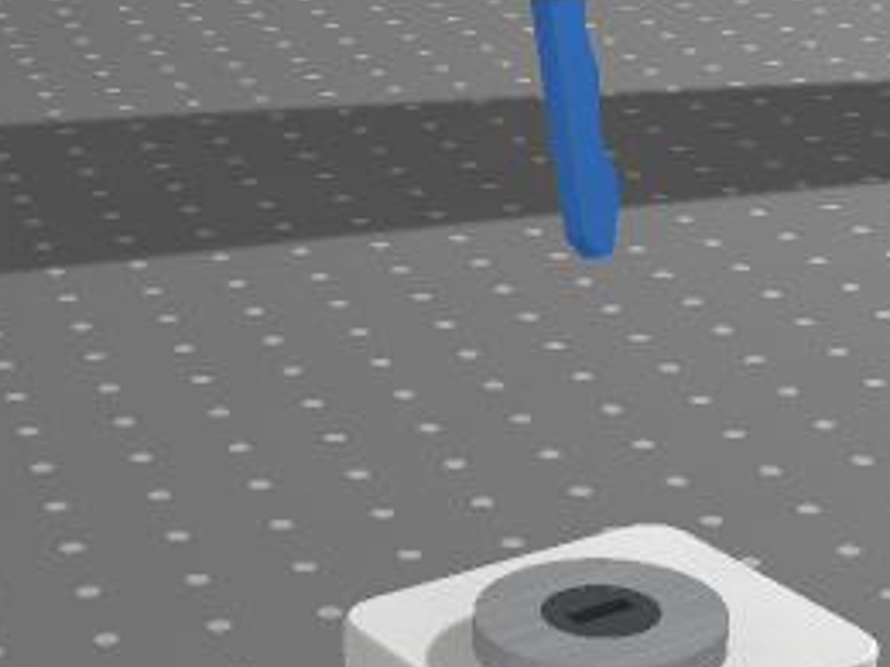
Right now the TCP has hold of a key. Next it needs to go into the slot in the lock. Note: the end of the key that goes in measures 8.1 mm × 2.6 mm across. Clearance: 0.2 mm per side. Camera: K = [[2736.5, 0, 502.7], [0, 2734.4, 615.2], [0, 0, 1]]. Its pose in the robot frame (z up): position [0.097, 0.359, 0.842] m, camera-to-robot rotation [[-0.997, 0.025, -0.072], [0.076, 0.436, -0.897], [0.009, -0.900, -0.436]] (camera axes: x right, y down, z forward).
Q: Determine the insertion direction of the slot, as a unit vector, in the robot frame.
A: [0.00, 0.00, -1.00]
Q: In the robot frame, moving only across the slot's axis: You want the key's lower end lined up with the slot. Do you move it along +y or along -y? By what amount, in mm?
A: +y, 13.3 mm
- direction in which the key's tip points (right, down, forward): [0.15, 0.95, 0.27]
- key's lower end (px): [597, 255]
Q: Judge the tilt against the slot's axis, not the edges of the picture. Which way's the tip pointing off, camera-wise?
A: Toward the camera.
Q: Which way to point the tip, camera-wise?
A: Away from the camera.
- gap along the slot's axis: 38.5 mm
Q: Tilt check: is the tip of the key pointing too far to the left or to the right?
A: right
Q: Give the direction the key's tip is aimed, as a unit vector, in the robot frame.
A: [-0.15, 0.18, -0.97]
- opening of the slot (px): [600, 611]
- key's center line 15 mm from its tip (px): [578, 124]
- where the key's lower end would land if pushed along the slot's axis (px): [590, 563]
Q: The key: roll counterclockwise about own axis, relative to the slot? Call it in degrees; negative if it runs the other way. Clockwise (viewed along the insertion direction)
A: +20
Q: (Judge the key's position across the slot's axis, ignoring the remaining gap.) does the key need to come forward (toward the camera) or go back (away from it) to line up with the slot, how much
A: forward, 13.3 mm
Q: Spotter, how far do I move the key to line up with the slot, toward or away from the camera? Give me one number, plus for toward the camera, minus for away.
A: +13.3 mm
